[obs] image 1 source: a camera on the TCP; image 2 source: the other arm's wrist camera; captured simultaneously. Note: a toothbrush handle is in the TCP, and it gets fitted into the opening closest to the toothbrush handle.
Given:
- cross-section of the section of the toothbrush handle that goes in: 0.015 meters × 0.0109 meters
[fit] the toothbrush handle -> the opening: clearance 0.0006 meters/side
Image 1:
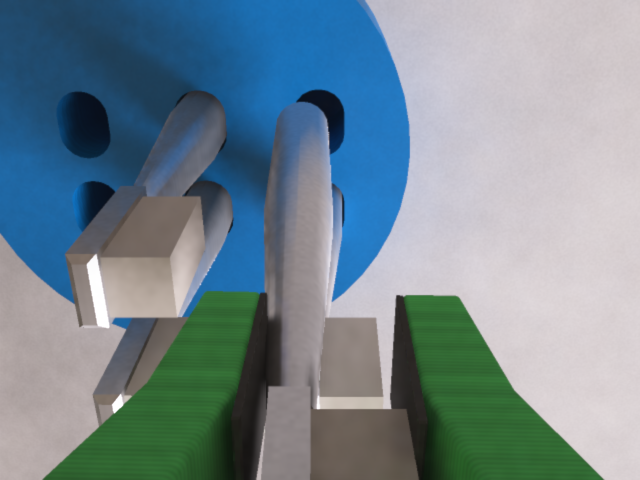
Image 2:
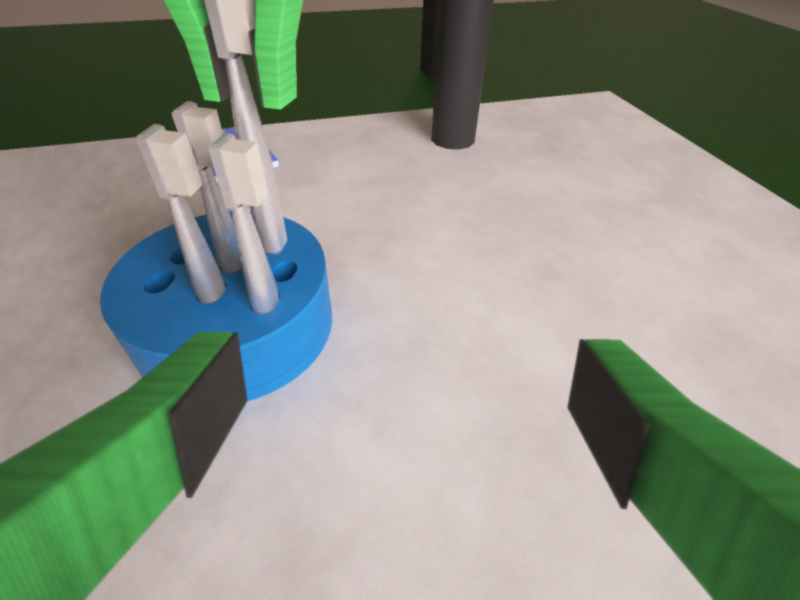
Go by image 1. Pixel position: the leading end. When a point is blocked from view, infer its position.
(302, 130)

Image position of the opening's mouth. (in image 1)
(318, 123)

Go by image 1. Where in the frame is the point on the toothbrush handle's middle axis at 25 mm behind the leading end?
(300, 175)

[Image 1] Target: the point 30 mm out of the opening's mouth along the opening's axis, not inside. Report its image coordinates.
(314, 166)

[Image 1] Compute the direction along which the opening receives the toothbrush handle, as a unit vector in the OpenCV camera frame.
[0.03, -0.43, 0.90]

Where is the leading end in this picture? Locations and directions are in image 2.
(275, 249)

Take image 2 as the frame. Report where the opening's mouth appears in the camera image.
(283, 271)

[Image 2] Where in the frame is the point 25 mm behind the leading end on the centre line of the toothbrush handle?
(266, 207)

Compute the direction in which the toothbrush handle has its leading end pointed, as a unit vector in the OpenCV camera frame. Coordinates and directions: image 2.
[-0.04, 0.67, 0.75]

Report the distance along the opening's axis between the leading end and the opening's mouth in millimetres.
12 mm

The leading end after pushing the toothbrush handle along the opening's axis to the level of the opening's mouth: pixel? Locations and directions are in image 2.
(279, 267)

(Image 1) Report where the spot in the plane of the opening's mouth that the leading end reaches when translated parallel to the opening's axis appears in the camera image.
(304, 115)

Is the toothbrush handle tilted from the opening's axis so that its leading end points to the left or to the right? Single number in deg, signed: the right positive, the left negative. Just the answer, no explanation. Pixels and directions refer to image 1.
-2

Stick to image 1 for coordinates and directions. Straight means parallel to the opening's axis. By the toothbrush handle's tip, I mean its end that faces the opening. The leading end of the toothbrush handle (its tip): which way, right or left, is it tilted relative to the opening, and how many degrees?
Left, 2°

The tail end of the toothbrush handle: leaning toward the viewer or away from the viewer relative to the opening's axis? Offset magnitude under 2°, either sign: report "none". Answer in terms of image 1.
Away

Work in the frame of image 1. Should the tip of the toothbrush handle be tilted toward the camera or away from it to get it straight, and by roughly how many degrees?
Away from the camera, 3°

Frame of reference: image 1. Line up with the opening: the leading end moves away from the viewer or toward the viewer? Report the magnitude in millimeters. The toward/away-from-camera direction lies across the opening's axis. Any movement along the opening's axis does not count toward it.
Away, 1 mm

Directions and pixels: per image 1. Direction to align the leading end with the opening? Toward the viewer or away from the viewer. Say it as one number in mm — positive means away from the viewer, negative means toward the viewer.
1
